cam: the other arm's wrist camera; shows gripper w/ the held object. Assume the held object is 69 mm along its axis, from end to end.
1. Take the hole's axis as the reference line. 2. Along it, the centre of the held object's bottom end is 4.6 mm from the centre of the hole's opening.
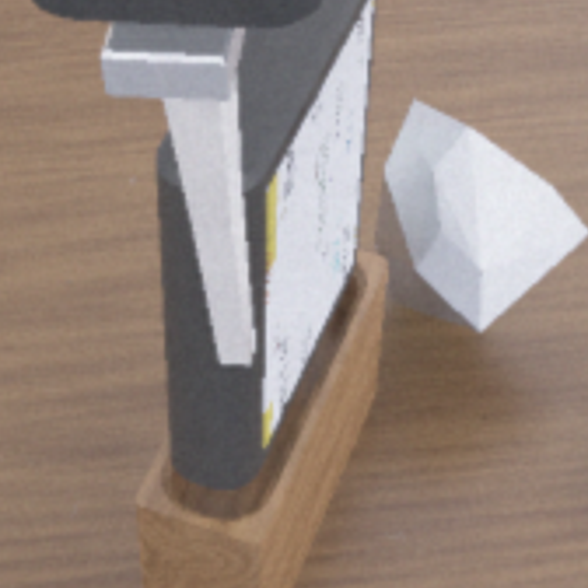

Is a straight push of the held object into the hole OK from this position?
Yes. It's lined up and straight, so push it straight in.
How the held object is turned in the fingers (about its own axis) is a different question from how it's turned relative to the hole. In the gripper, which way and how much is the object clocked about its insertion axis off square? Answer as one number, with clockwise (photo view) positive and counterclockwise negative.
13.4°
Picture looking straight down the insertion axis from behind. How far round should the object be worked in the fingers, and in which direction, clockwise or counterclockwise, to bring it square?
13.4° counterclockwise
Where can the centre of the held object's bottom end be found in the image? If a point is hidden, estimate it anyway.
[267, 357]
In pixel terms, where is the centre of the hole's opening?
[268, 374]
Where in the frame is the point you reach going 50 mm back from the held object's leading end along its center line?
[272, 141]
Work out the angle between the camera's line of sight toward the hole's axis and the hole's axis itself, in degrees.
37.6 degrees
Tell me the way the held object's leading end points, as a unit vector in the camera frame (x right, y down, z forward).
[-0.03, 0.66, 0.75]
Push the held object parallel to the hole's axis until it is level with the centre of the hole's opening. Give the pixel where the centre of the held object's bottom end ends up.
[267, 374]
